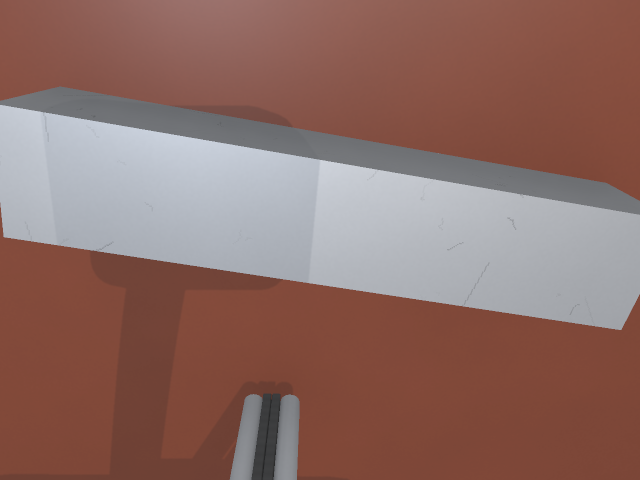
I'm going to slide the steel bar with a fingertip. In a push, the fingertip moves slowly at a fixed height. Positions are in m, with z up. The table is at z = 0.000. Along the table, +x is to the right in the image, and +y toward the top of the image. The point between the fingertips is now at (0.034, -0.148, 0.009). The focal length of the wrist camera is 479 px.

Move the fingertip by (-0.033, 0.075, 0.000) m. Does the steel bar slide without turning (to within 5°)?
No.
